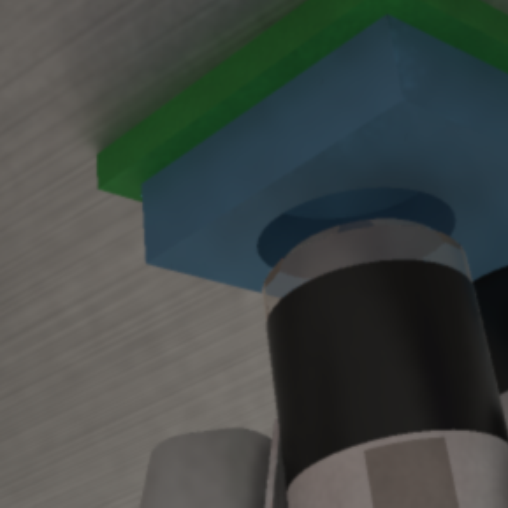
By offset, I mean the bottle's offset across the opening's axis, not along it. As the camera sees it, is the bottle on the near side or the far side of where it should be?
the near side

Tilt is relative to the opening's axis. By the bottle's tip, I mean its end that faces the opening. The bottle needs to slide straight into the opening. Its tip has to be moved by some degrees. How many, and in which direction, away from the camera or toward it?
4 degrees, toward the camera.
